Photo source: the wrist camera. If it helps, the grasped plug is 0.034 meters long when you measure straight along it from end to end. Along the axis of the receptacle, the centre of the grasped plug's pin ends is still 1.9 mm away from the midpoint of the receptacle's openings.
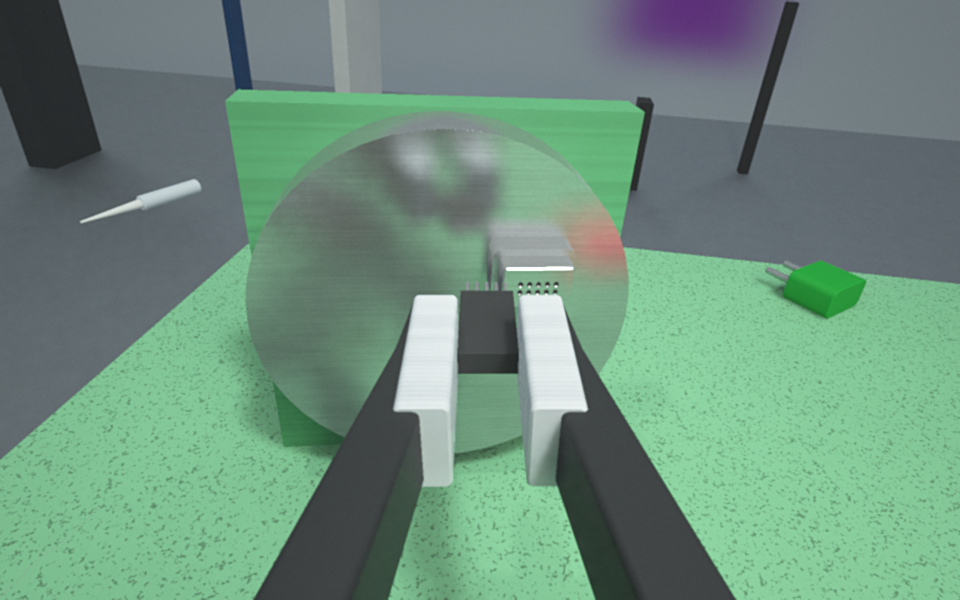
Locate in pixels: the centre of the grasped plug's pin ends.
[486, 287]
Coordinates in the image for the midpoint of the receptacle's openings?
[538, 288]
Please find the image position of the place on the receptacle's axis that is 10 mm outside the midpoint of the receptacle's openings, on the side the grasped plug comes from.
[545, 307]
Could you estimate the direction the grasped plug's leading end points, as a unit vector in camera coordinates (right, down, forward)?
[0.00, -0.51, 0.86]
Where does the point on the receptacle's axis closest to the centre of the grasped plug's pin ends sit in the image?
[539, 291]
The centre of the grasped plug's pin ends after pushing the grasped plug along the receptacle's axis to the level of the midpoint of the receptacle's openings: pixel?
[485, 284]
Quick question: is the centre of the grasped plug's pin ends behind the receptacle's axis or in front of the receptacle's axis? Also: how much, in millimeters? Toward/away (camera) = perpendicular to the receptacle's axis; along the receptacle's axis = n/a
In front, 6.7 mm
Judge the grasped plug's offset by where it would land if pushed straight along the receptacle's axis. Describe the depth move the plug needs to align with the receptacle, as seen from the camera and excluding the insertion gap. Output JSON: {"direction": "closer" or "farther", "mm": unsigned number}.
{"direction": "farther", "mm": 6.7}
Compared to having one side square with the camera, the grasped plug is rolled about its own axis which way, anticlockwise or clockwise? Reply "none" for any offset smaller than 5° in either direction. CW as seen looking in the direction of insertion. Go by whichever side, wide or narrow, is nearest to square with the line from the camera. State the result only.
none
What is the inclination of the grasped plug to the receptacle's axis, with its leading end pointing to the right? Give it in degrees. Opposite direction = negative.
6
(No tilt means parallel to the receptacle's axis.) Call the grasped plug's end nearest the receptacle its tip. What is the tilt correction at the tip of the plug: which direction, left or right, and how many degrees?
Left, 6°
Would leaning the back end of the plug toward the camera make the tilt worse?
Yes
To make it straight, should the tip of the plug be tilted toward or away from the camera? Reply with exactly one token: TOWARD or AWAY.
TOWARD
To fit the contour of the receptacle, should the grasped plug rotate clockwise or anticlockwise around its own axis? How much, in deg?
Clockwise, 3°
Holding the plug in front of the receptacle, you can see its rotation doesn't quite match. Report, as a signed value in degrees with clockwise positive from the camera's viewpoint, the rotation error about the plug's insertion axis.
-3 degrees
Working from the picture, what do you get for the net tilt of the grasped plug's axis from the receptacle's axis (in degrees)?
7°
